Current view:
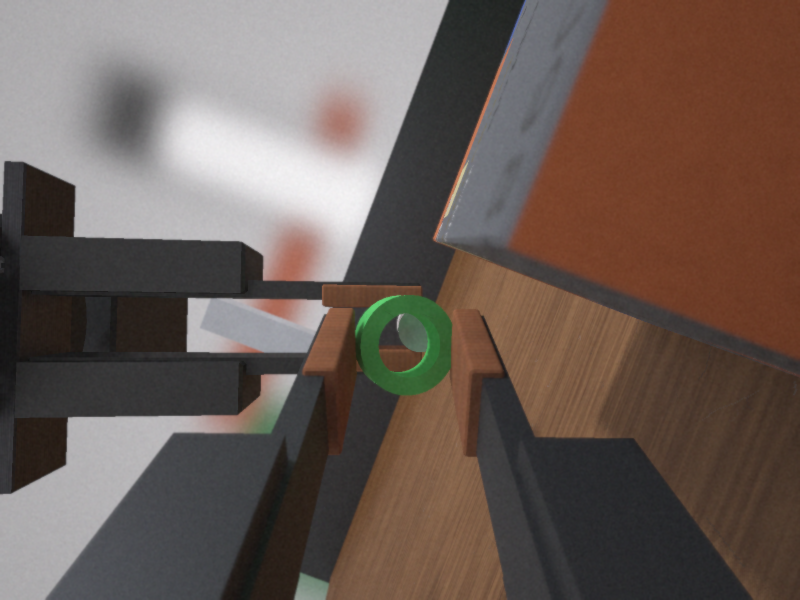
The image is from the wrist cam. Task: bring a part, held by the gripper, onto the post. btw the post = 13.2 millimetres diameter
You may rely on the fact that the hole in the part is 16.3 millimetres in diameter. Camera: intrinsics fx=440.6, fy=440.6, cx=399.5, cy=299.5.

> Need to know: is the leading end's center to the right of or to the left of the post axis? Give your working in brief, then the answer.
Leading end at (399,342), post at (420,329)
Gap along the axis ≈ 8.9 mm
Pushed straight on, it lands at (400,340)
Its miss has a component of 20.0 px left
Scale that way ≈ 3.42 px/mm
Offset = 20.0 / 3.42 = 5.8 mm
Final answer: Left
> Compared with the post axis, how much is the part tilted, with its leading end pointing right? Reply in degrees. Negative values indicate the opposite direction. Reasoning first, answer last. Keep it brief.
Leading end at (399,342)
10 mm back along its center line: (410,345)
If it were straight, that would be at (398,344)
The difference has a component of 12.6 px right
At about 3.99 px/mm, that's 12.6 / 3.99 = 3.2 mm
Its back end leans asin(3.2 / 10) = 19° that way, so its leading end points left
Final answer: -19
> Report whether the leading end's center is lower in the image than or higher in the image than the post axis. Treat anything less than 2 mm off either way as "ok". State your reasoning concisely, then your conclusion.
Leading end at (399,342), post at (420,329)
Gap along the axis ≈ 8.9 mm
Pushed straight on, it lands at (400,340)
Its miss has a component of 10.6 px toward the bottom of the picture
Scale that way ≈ 3.42 px/mm
Offset = 10.6 / 3.42 = 3.1 mm
Final answer: Lower
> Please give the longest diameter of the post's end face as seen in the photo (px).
45
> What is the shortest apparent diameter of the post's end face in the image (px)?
45
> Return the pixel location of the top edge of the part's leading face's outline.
(399,295)
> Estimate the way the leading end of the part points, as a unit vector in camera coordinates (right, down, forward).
[-0.29, 0.01, 0.96]
